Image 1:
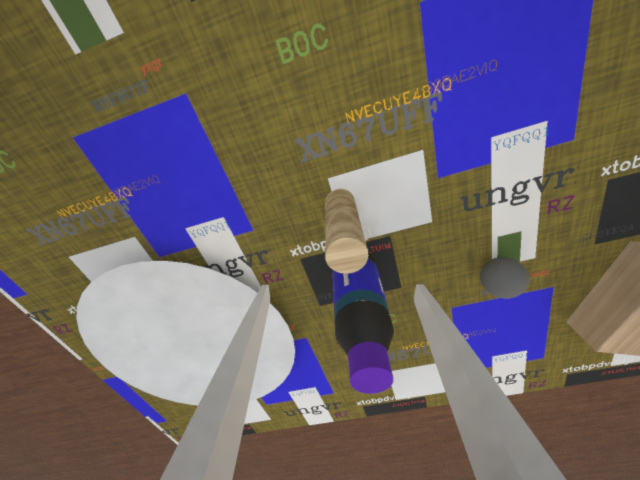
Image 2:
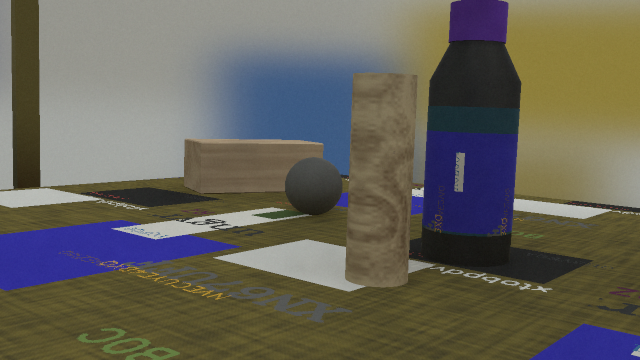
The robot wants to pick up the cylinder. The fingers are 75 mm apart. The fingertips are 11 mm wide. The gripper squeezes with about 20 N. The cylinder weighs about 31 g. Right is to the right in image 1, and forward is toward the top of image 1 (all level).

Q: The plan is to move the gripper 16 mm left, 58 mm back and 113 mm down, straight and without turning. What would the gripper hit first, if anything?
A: The bottle

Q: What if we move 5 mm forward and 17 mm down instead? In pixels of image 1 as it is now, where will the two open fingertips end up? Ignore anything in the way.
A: (273, 265) and (408, 264)

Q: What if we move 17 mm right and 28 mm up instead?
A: (298, 334) and (474, 334)

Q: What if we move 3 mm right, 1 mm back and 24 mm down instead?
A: (281, 265) and (408, 265)

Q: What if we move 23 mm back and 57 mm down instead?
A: (285, 264) and (387, 263)
